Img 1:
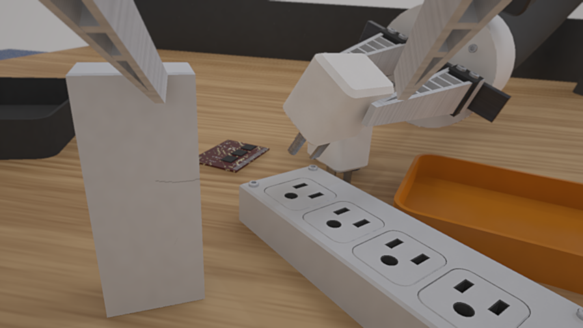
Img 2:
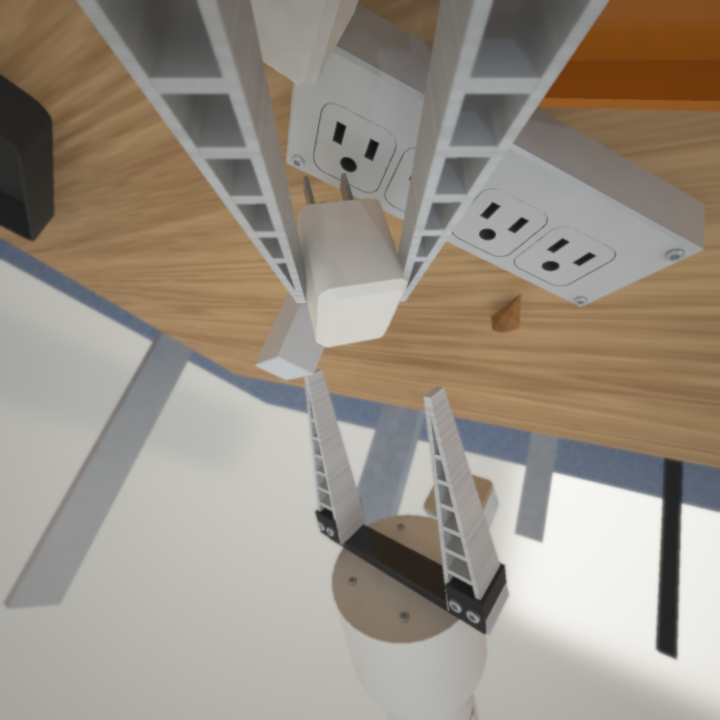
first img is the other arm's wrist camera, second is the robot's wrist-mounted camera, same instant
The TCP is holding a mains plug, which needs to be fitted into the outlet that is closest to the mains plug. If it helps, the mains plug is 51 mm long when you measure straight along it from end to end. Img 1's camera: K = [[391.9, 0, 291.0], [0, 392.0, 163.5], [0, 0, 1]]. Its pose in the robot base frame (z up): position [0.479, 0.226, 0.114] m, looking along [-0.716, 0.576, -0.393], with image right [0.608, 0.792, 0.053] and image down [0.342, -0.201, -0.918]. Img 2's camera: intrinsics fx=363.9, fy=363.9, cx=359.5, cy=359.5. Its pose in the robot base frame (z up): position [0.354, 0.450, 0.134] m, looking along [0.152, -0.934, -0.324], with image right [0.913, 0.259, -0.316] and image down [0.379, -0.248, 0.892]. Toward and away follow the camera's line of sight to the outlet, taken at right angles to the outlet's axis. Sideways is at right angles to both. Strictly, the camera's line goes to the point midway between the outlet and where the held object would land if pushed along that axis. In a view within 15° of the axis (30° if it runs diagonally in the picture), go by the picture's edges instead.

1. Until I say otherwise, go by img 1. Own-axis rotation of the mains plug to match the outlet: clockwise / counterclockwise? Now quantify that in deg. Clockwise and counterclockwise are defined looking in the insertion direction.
clockwise, 8°
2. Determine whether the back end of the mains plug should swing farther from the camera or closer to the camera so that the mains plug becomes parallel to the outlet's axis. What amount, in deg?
farther, 20°
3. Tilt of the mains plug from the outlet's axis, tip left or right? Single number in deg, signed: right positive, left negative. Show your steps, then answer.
Tip at [299, 150]
50 mm back along its center line: [357, 72]
If it were straight, that would be at [306, 45]
The difference has a component of 51.4 px right
At about 2.33 px/mm, that's 51.4 / 2.33 = 22.1 mm
Its back end leans asin(22.1 / 50) = 26° that way, so its tip points left
Answer: -26
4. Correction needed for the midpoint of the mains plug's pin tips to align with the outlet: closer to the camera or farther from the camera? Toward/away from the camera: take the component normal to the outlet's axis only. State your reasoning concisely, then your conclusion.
Img 1: tip at [299, 150], outlet at [300, 192]
Img 2: tip at [323, 193], outlet at [352, 153]
Let g be the gap along the axis, d the offset away from img 1's camera, and s the offset to the right in img 1
s ≈ -1.8 mm
In img 1 it looks 21.1 mm out along the axis: 0.89 g + 0.46 d = 21.1
In img 2 it looks -3.1 mm across the axis (right is positive): -0.83 d + 0.56 s = -3.1
Solving: g = 22.4 mm, d = 2.5 mm
Answer: closer
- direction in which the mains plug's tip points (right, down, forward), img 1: [-0.47, 0.62, 0.63]
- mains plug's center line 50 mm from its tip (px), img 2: [358, 318]
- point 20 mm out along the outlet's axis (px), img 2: [333, 192]
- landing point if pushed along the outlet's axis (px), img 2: [344, 148]
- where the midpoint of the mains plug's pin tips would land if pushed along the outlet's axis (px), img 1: [296, 190]
